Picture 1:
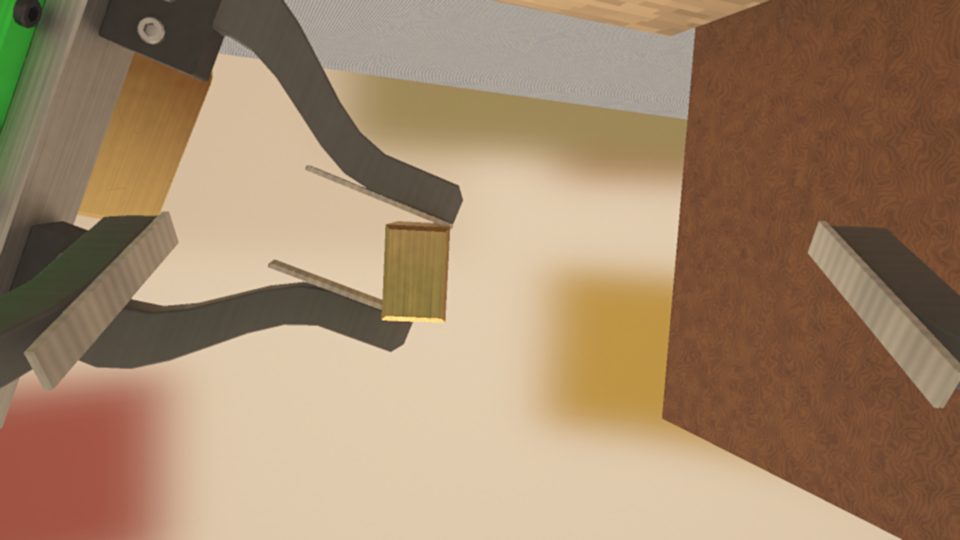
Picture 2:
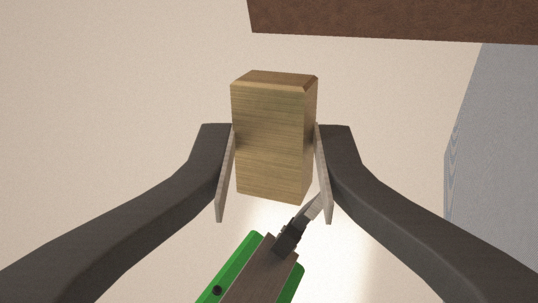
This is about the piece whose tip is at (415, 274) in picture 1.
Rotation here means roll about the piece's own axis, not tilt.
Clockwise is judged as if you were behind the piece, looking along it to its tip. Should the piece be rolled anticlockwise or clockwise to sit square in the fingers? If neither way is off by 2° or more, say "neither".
anticlockwise
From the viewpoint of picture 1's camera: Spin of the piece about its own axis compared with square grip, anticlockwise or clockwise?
anticlockwise
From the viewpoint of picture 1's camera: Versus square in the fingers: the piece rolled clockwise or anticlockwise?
anticlockwise
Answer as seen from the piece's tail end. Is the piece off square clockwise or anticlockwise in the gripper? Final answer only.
clockwise
